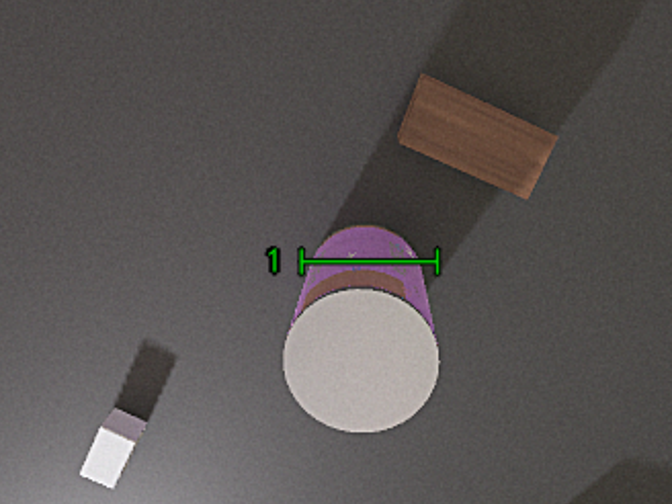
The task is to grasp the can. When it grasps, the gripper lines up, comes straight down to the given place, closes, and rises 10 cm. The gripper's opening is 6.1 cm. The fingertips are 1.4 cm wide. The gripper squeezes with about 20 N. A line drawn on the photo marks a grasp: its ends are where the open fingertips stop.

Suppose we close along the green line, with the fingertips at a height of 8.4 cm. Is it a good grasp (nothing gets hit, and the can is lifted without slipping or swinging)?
No
